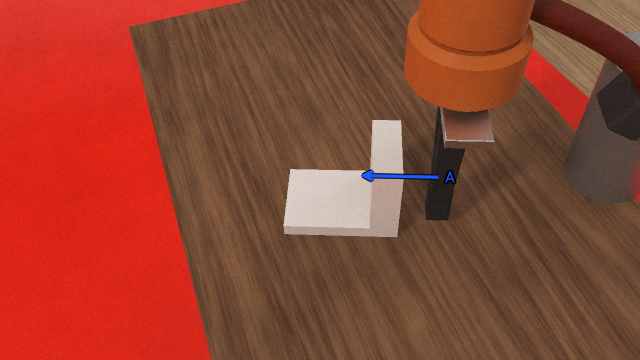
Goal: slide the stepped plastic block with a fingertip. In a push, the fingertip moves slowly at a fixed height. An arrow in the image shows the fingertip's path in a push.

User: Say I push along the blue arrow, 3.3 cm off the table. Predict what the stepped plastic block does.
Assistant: It slides along with almost no turn.
